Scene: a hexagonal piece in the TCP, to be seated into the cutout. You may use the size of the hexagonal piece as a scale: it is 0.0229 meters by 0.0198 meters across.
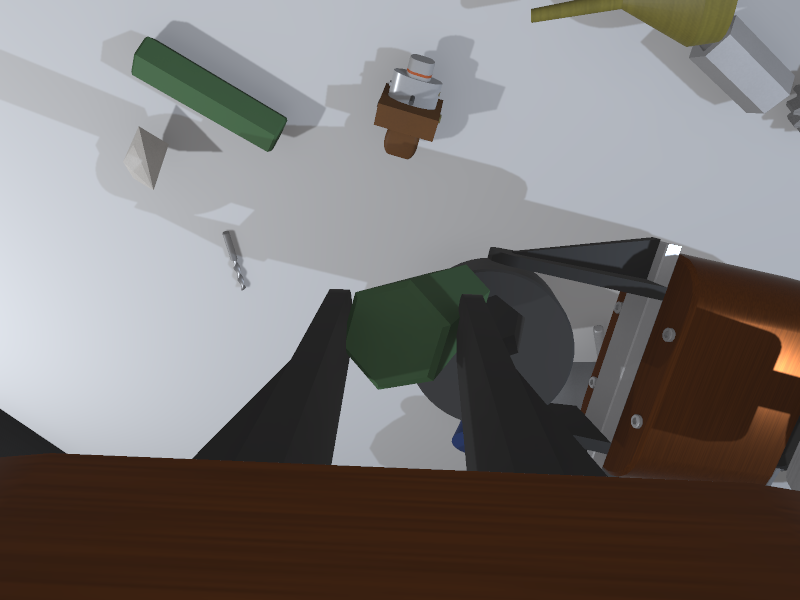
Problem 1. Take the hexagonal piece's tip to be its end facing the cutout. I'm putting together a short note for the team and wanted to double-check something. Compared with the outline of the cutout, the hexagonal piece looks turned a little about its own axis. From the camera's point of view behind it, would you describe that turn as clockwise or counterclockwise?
Clockwise

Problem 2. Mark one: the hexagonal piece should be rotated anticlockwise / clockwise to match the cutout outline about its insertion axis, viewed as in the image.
anticlockwise

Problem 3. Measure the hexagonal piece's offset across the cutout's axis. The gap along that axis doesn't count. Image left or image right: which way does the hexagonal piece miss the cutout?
Image left

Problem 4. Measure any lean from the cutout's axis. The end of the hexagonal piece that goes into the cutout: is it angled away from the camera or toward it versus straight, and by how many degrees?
Away from the camera, 7°

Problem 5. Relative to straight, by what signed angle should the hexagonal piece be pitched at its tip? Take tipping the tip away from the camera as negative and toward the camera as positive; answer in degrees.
+7°

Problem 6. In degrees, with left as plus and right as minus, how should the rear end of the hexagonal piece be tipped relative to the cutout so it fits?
-7°

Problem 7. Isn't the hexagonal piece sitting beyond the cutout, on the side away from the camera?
No
